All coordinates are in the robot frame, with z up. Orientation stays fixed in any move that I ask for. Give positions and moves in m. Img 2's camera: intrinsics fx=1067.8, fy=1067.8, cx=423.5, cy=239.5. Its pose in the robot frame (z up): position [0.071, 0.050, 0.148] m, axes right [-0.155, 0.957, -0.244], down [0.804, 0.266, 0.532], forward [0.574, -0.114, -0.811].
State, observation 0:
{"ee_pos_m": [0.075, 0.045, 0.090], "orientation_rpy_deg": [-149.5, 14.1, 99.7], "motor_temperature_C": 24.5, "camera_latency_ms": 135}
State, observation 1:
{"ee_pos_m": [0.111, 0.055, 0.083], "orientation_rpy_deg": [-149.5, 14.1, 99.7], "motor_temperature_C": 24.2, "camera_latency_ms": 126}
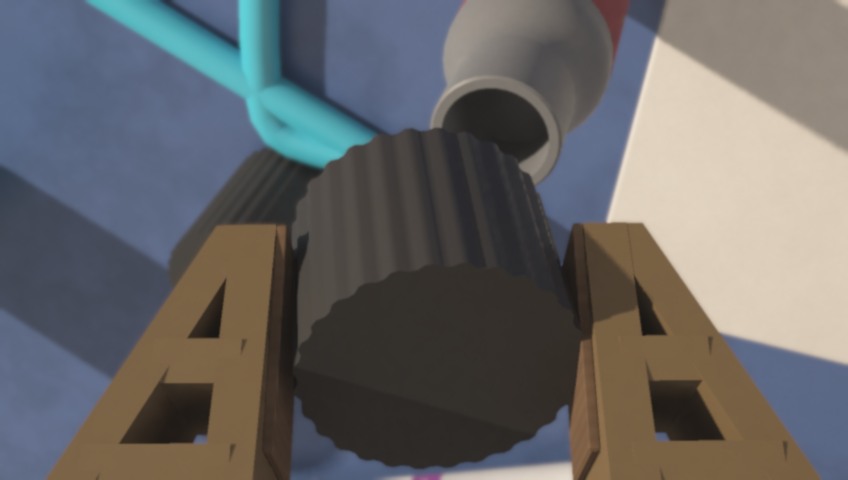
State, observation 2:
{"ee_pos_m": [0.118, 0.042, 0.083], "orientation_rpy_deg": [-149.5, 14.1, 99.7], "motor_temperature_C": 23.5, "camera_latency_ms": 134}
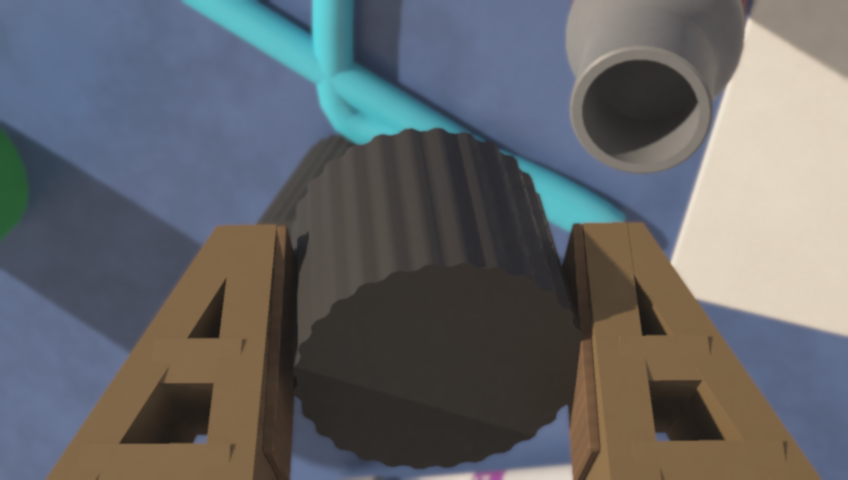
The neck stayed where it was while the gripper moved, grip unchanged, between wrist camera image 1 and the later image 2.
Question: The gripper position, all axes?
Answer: [0.118, 0.042, 0.083]

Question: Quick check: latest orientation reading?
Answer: [-149.5, 14.1, 99.7]

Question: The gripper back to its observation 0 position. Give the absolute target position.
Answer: [0.075, 0.045, 0.090]

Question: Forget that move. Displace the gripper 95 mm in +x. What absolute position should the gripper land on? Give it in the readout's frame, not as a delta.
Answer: [0.213, 0.042, 0.083]
